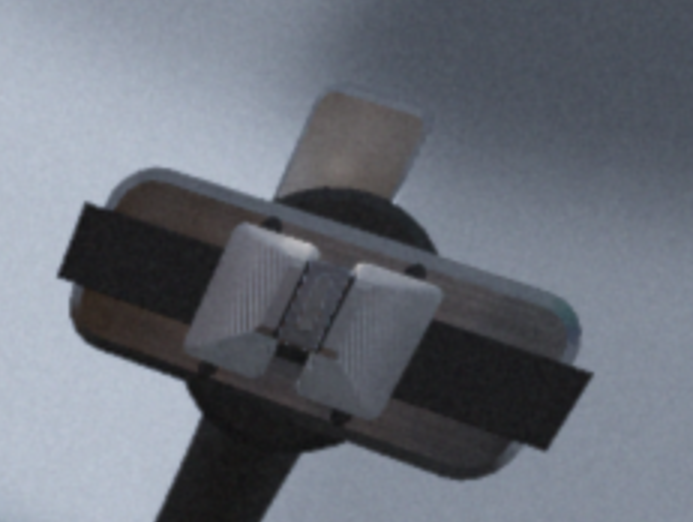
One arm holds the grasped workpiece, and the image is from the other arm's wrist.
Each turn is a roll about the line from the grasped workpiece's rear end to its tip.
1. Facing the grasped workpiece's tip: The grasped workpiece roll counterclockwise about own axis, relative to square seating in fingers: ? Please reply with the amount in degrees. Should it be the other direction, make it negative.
1
